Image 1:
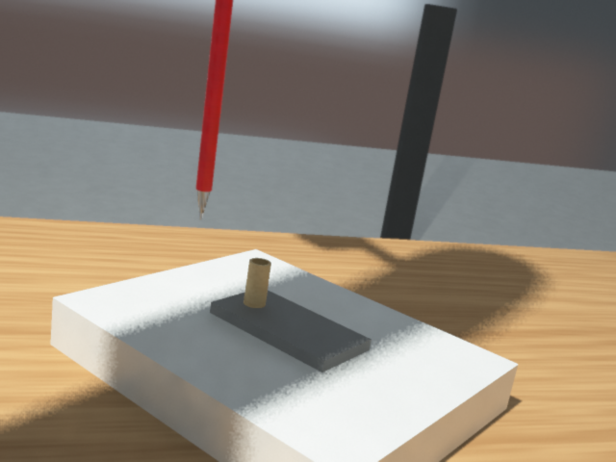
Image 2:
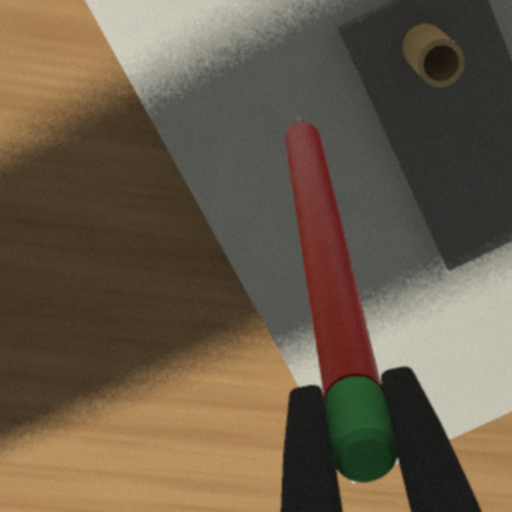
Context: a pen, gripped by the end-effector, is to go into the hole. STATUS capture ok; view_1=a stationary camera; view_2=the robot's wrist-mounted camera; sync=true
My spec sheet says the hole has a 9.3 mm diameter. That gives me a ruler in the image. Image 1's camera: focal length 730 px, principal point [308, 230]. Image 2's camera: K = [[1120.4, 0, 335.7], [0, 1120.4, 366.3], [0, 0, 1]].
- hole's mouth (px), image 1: [260, 261]
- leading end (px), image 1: [200, 219]
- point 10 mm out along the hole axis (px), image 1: [262, 244]
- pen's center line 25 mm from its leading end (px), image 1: [205, 171]
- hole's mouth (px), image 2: [441, 63]
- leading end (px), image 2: [298, 119]
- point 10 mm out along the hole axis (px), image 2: [448, 70]
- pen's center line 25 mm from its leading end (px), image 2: [305, 151]
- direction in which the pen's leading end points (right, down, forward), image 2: [-0.09, -0.48, 0.88]
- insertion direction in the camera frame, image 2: [-0.11, -0.43, 0.90]
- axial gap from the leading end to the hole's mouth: 26.3 mm
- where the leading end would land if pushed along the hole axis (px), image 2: [291, 95]
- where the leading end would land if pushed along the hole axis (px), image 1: [195, 268]
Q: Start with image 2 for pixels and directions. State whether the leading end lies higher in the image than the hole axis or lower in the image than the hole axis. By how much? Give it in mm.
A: 7.3 mm lower
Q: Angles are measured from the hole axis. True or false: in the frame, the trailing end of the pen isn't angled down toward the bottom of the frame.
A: False
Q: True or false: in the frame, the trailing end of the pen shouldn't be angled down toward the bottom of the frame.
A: True
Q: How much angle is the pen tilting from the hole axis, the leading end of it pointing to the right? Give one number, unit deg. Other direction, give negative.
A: 1
